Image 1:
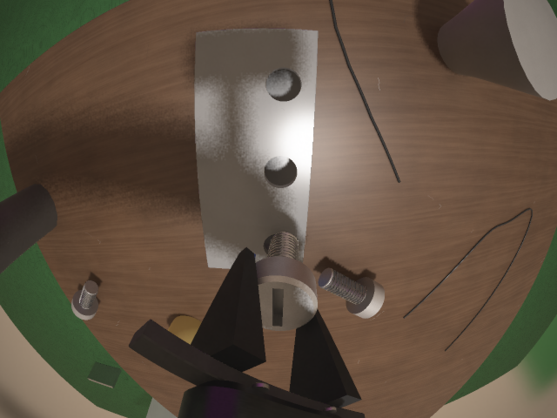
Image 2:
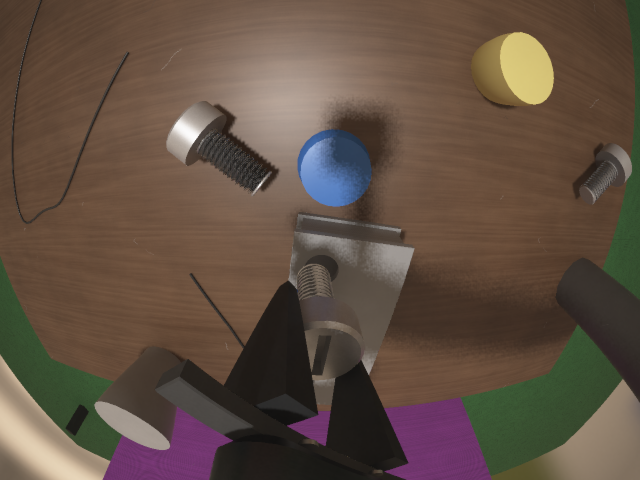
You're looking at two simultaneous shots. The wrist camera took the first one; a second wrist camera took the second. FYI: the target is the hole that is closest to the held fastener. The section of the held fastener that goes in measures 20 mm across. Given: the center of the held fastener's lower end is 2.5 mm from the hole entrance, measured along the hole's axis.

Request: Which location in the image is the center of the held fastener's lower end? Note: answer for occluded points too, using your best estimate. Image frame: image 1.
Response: (284, 243)
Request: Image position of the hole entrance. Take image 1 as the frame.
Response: (278, 246)
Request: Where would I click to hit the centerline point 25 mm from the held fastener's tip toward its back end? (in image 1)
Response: (282, 264)
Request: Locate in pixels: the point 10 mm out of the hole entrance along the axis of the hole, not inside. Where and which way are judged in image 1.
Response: (277, 254)
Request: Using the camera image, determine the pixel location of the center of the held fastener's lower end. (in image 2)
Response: (313, 276)
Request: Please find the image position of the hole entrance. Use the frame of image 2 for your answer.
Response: (321, 270)
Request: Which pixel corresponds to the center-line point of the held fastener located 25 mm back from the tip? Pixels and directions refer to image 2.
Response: (315, 303)
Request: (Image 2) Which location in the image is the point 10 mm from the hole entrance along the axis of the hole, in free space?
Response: (321, 279)
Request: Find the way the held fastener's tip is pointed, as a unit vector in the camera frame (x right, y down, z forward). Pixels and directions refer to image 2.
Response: [-0.07, -0.43, 0.90]
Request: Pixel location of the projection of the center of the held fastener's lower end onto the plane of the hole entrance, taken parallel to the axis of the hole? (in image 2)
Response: (313, 274)
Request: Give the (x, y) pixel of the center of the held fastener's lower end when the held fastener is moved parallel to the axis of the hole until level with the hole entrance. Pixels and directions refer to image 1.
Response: (284, 241)
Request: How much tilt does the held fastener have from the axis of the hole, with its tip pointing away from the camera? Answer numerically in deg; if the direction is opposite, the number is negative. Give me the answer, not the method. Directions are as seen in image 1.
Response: 1.5
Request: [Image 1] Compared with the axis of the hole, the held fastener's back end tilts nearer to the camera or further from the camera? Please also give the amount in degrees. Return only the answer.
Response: Nearer, 1.5°
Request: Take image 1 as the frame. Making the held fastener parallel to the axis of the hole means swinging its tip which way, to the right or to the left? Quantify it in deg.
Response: Left, 4.1°
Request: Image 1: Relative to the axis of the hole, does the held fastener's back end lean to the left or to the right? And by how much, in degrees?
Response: Left, 4.1°
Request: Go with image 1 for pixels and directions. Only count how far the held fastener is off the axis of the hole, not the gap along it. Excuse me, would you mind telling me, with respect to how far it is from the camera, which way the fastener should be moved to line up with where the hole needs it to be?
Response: Farther from the camera
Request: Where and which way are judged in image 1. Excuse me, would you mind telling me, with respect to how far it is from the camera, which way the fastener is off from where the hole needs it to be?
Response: Too near the camera
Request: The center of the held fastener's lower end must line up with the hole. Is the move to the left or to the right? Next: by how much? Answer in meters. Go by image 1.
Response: Left, 0.0044 m
